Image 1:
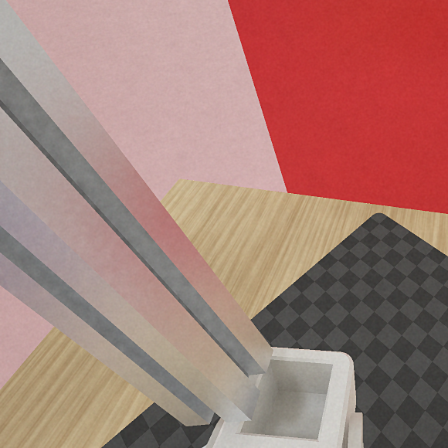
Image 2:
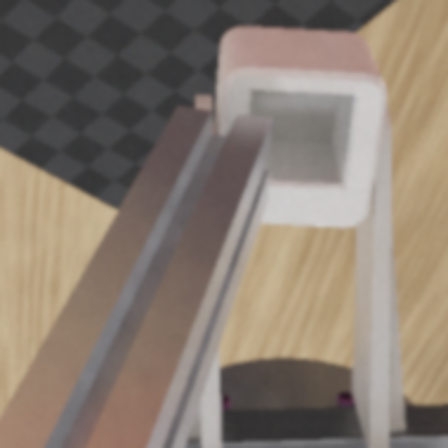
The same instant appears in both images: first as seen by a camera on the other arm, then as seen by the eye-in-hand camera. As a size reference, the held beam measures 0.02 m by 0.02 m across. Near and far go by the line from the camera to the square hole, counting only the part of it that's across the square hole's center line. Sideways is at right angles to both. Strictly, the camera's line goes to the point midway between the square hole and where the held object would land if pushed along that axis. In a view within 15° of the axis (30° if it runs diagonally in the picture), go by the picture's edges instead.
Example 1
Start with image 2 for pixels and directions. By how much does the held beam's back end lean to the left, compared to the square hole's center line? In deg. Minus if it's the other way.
14.8

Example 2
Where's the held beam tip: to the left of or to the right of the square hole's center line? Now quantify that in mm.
Left, 16.1 mm

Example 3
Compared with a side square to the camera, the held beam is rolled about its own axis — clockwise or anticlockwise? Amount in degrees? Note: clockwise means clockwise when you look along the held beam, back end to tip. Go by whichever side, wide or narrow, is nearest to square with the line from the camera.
Anticlockwise, 18.9°

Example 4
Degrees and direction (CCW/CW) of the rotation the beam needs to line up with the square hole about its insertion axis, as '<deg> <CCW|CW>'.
2.6 CW

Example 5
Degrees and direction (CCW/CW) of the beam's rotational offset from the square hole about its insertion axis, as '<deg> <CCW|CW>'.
2.6 CCW
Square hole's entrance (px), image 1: (290, 393)
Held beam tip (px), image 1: (232, 385)
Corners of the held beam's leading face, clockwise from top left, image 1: (217, 357), (273, 350), (251, 420), (186, 426)
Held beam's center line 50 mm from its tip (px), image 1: (114, 265)
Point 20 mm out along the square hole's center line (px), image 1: (279, 353)
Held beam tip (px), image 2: (223, 153)
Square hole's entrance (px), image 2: (298, 139)
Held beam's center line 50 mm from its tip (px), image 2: (154, 308)
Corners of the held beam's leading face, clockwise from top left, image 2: (177, 105), (272, 118), (268, 200), (177, 186)
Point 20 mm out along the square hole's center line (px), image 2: (308, 189)
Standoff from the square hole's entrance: 4.9 mm
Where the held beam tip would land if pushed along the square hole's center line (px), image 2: (223, 142)
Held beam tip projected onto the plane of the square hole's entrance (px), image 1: (236, 394)
